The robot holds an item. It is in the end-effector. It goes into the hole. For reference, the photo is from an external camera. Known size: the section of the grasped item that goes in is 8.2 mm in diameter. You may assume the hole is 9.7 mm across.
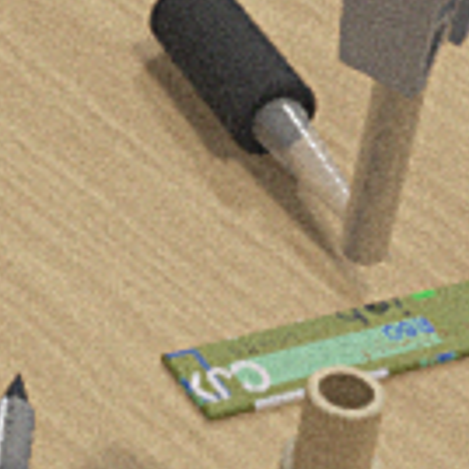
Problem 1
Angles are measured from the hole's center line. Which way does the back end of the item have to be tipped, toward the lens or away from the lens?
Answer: Away from the lens
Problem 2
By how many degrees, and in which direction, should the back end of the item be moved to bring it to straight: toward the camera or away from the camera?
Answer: 11.7°, away from the camera
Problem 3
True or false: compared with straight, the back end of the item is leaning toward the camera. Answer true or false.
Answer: true
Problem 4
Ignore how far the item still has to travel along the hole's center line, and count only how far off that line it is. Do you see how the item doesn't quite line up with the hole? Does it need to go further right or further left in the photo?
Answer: It needs to go further right.
